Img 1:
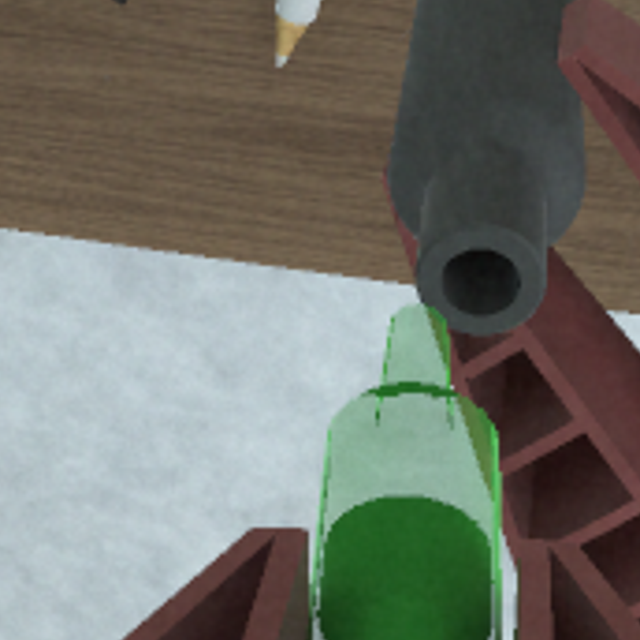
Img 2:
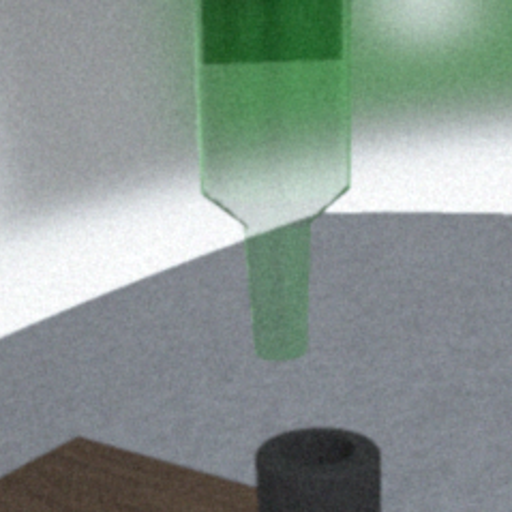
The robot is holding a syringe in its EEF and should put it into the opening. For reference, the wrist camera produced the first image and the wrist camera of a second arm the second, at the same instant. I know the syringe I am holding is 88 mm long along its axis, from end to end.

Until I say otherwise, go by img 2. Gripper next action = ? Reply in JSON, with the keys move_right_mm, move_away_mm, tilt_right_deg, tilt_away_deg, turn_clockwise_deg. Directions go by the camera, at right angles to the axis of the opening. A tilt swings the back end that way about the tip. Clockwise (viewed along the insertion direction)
{"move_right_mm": 3.0, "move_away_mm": -3.8, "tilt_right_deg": 0, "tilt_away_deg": 3, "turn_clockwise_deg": 0}

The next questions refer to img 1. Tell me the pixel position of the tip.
x=418, y=327

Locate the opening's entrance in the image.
x=480, y=282

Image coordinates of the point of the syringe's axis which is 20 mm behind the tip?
x=410, y=499

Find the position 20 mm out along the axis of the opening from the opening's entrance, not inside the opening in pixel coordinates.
x=471, y=430

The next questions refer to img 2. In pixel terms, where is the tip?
x=281, y=352

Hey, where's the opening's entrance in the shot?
x=317, y=449

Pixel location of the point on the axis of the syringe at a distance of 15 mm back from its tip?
x=275, y=185

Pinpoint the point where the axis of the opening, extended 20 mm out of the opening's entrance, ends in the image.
x=312, y=224

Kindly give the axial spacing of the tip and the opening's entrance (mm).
8

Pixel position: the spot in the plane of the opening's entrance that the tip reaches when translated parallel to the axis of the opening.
x=284, y=434

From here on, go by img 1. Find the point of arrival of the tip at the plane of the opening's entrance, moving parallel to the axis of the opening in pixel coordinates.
x=424, y=273

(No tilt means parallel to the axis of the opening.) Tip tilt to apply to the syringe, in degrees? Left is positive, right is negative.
-2°

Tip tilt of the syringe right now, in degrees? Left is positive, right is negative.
+2°
